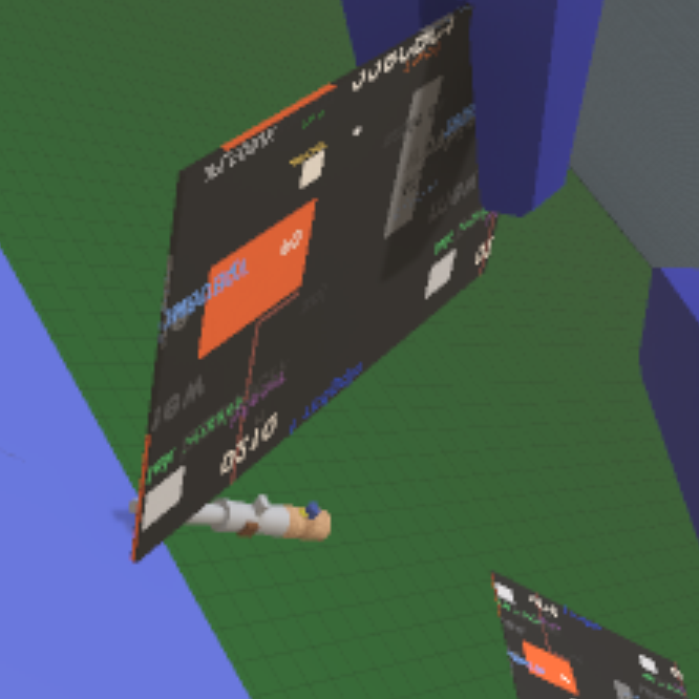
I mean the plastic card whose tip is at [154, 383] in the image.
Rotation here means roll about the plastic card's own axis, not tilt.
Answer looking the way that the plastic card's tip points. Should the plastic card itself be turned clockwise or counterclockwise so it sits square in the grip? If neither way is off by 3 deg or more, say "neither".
Clockwise
